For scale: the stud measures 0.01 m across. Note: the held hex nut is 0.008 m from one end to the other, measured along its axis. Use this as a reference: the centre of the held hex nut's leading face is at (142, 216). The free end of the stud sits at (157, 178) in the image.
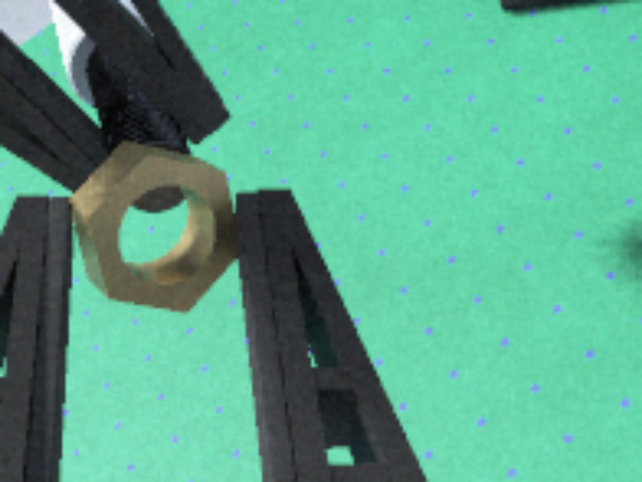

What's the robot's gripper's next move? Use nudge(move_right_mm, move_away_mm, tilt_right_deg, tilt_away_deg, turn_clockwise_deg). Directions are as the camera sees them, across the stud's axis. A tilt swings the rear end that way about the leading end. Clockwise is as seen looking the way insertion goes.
nudge(2.9, -0.5, -14, 11, 0)
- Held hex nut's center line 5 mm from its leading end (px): (157, 227)
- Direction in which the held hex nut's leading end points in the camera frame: [-0.33, -0.12, 0.94]
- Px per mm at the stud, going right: 8.4
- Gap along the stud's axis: 7 mm
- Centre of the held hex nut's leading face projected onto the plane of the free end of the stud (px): (134, 189)
